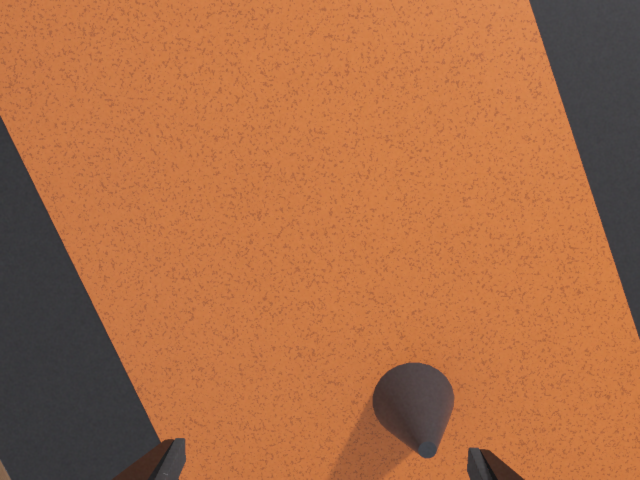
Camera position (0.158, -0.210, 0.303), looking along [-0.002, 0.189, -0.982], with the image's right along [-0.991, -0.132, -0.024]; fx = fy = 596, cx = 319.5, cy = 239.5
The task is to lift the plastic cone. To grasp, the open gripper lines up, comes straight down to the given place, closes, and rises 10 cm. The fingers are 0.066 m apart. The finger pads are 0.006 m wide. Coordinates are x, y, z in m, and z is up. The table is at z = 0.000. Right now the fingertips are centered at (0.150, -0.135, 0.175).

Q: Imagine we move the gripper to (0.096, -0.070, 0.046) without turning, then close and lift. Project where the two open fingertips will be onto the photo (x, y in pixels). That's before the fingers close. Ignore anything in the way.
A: (354, 443) and (495, 448)

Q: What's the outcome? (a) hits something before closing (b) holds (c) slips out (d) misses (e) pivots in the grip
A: b
